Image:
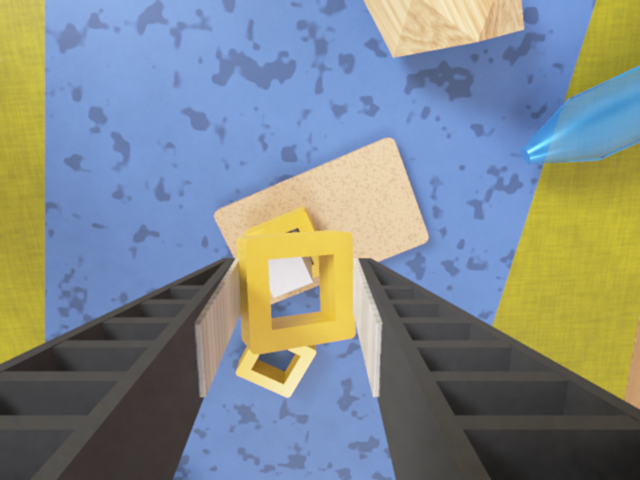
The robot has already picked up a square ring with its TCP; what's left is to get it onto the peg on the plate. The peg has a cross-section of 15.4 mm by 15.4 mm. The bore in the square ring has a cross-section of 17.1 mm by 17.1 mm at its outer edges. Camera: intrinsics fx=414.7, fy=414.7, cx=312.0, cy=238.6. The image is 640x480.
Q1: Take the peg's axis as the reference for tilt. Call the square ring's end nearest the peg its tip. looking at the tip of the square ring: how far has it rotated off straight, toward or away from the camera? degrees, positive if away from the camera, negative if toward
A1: +14°

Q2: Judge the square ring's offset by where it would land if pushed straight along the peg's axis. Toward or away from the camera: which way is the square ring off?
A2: Toward the camera

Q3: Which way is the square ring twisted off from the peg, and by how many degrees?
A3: Clockwise, 23°

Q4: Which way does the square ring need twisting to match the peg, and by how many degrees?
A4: Counterclockwise, 23°

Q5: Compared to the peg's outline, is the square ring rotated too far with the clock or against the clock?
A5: with

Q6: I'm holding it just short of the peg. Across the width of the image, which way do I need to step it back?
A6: To the left.

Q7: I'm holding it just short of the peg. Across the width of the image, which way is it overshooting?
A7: To the right.

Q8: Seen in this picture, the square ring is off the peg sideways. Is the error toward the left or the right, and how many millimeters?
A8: Toward the right, 2 mm

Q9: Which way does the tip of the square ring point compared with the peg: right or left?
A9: Left

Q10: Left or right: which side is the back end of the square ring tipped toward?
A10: Right

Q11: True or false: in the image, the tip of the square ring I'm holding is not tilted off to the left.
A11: False
